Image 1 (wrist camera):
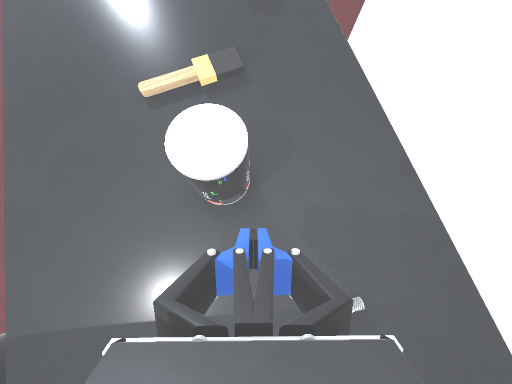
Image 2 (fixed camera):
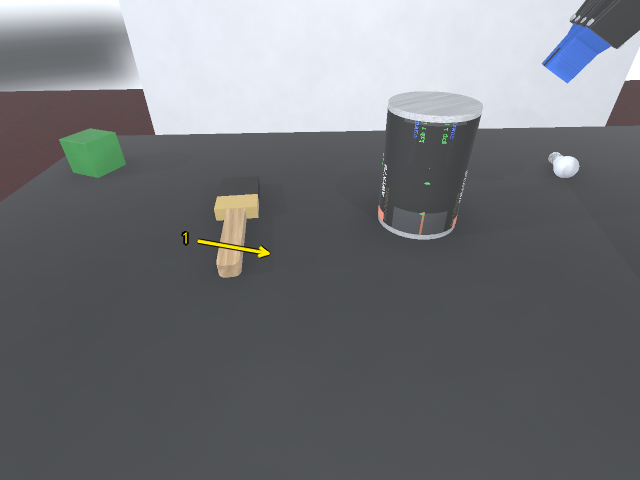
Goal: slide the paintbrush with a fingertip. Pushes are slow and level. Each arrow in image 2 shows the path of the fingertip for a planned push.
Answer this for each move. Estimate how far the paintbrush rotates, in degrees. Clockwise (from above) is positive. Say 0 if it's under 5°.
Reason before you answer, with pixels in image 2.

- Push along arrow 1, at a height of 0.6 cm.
Center of mass: (236, 211)
Path: (198, 241) to (267, 253)
Looking along the push, its line passes 5.5 cm right of the center of mass.
Pushing on the right turns it counterclockwise.
Answer: -31
